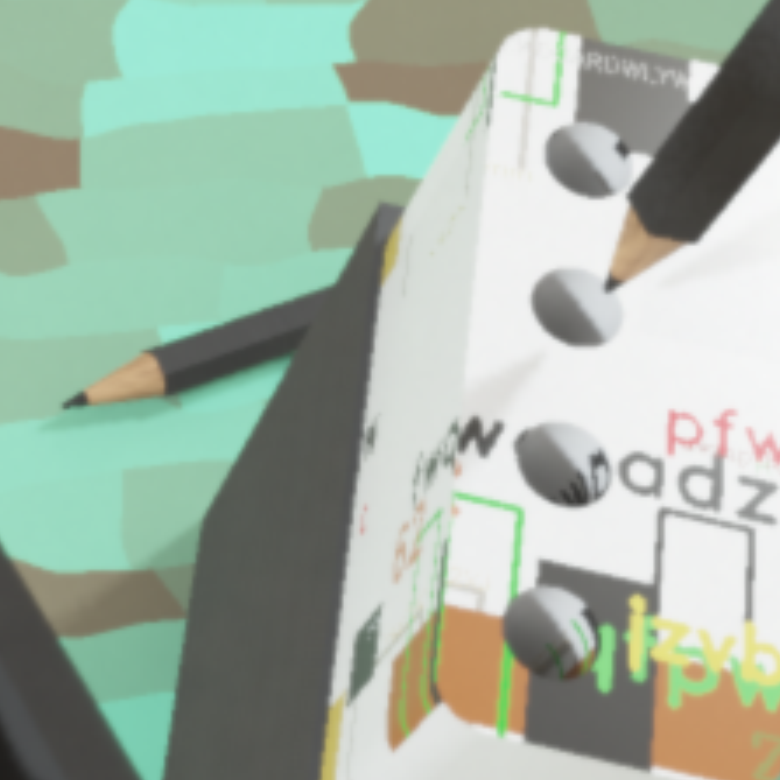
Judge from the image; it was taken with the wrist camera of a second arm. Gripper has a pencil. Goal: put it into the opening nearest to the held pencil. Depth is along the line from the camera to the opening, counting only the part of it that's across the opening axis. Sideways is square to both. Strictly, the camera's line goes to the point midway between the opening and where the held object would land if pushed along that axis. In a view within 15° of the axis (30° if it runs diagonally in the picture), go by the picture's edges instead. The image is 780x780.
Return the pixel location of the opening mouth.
(577, 307)

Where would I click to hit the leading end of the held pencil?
(607, 289)

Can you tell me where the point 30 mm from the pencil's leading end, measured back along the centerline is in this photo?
(746, 110)

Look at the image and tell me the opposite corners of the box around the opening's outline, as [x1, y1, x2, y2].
[530, 267, 623, 348]

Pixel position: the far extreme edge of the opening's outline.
(600, 276)

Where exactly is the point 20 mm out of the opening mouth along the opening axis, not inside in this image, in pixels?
(660, 197)

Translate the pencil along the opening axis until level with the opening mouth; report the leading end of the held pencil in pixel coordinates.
(584, 319)

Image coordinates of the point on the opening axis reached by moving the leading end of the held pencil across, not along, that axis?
(599, 277)

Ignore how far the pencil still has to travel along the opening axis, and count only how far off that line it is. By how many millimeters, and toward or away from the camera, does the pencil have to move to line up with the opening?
0.6 mm away from the camera.

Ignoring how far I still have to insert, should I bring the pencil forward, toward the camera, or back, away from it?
I should bring it back.

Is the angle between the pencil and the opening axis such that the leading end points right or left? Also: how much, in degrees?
0°
